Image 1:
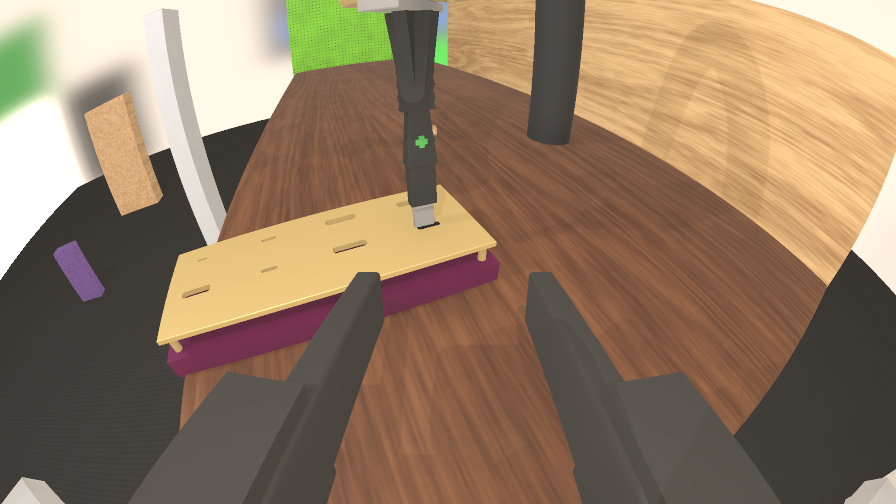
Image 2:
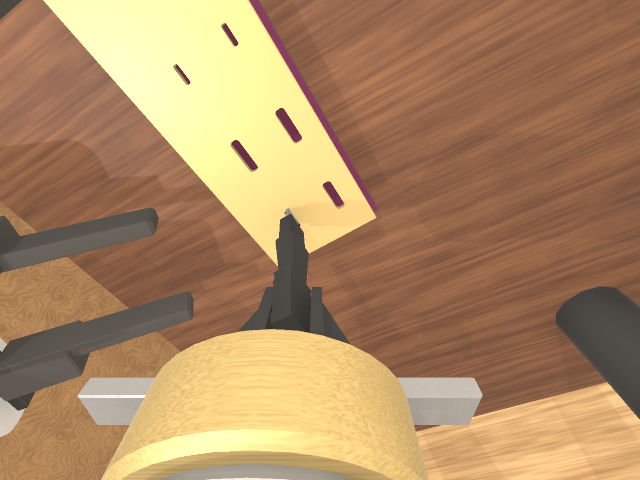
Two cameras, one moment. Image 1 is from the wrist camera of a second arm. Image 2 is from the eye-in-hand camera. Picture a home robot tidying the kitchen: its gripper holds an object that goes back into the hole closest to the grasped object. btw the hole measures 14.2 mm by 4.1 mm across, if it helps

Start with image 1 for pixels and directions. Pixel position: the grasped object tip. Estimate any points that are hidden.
(424, 224)
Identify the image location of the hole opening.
(428, 225)
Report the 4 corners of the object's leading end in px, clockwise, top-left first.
(414, 226), (433, 221), (434, 223), (415, 227)
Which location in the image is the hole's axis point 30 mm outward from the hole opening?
(427, 180)
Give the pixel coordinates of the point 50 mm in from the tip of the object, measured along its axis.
(418, 143)
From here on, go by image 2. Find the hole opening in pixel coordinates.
(292, 219)
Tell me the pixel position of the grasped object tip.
(291, 216)
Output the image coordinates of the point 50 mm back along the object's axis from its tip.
(292, 258)
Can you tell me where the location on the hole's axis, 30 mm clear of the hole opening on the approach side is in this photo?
(289, 244)
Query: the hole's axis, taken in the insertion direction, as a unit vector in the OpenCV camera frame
[-0.02, -0.53, 0.85]
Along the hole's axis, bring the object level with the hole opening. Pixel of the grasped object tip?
(291, 215)
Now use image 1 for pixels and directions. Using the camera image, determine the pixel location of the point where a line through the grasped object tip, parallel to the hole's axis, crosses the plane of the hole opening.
(424, 225)
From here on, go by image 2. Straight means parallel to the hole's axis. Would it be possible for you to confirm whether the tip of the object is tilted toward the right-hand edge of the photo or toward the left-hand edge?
It is tilted toward the left-hand edge.
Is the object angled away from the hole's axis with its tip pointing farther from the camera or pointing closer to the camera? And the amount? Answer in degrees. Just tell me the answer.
Farther, 3.0 degrees
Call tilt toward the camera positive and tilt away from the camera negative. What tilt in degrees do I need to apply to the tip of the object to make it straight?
+3.0°
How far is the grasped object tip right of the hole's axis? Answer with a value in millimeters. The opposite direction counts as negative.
-0.6
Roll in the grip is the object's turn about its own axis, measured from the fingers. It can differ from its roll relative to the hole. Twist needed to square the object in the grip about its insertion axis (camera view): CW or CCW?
CW
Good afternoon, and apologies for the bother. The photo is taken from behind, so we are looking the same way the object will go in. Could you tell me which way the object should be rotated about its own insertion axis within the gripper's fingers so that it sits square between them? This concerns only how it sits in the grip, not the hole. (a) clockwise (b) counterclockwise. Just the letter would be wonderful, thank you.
a
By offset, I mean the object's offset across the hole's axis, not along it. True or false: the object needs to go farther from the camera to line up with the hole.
True
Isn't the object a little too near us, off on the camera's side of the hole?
Yes
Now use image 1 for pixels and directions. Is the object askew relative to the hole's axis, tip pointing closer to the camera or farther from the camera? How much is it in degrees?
Closer, 4.2 degrees
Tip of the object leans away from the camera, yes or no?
No
